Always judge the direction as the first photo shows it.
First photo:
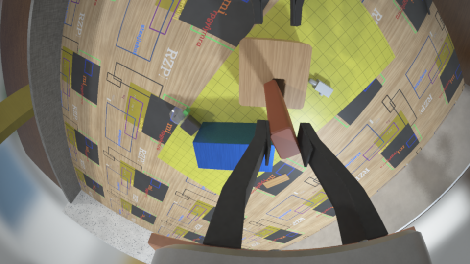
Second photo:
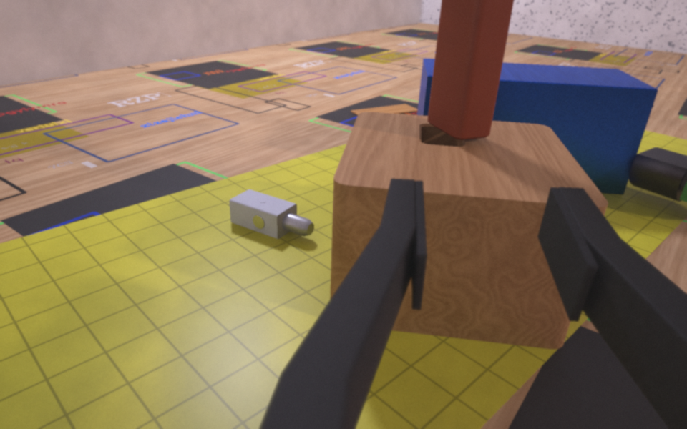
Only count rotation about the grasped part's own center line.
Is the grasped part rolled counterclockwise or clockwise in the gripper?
counterclockwise
